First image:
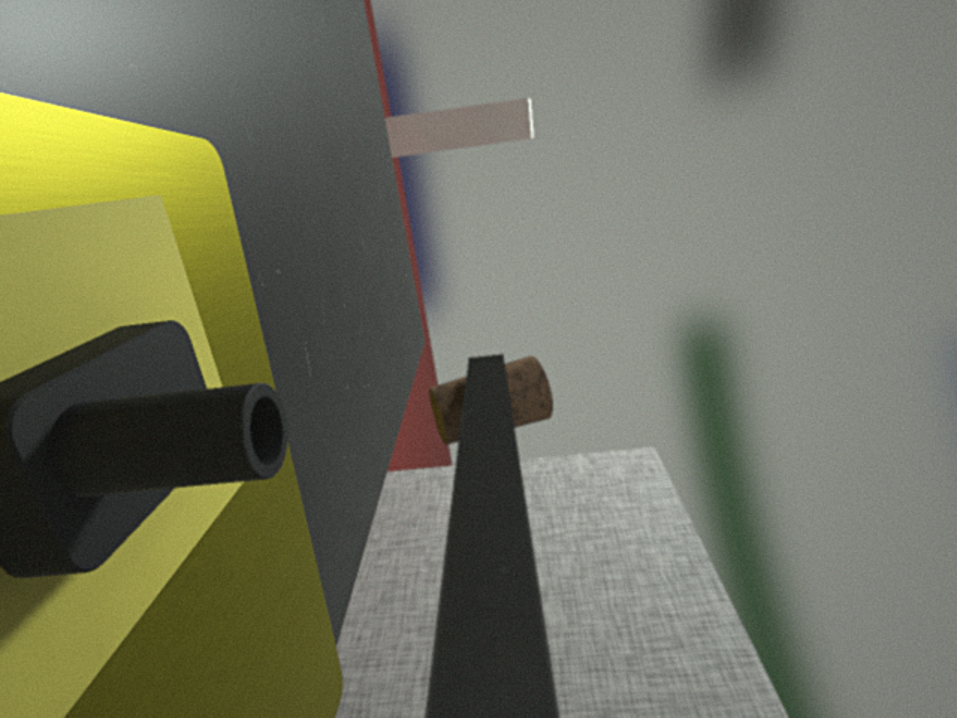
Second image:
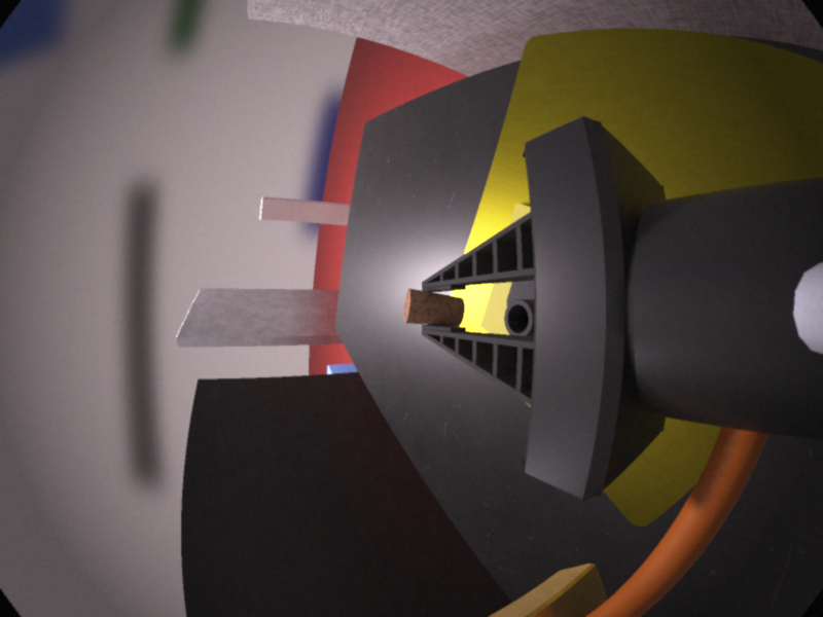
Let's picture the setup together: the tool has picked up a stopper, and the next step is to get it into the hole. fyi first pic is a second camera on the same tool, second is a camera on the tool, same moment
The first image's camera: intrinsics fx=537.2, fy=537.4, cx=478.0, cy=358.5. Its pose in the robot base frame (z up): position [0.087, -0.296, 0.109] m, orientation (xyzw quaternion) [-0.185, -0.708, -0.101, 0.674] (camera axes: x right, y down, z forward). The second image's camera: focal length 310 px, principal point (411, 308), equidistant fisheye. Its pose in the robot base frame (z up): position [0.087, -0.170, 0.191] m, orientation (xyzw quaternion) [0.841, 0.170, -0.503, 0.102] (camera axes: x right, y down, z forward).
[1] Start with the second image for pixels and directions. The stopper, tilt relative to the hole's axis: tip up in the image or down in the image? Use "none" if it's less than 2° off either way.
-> down

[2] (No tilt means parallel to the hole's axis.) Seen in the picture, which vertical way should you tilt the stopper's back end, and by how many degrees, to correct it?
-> Down, 7°

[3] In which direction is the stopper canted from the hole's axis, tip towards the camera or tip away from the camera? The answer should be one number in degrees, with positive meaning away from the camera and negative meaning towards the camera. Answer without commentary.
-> -18

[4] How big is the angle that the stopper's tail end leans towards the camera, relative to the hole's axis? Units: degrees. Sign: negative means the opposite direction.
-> -18

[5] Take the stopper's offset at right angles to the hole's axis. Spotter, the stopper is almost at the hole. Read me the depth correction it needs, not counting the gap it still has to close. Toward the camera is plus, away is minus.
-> +2.6 mm

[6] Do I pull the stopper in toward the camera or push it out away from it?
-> Pull it in toward the camera, 2.6 mm.
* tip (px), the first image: (437, 416)
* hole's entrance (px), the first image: (267, 430)
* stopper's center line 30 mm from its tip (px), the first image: (538, 387)
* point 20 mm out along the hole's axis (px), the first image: (340, 423)
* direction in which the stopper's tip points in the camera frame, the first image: [-0.94, 0.25, -0.23]
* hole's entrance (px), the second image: (517, 319)
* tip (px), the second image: (459, 312)
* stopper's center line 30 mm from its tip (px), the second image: (407, 305)
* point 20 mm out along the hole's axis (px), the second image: (495, 319)
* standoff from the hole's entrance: 45.1 mm
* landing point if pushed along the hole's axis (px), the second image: (514, 311)
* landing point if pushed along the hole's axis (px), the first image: (276, 432)

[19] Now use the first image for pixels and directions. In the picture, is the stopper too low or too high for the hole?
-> It's too low in the picture.
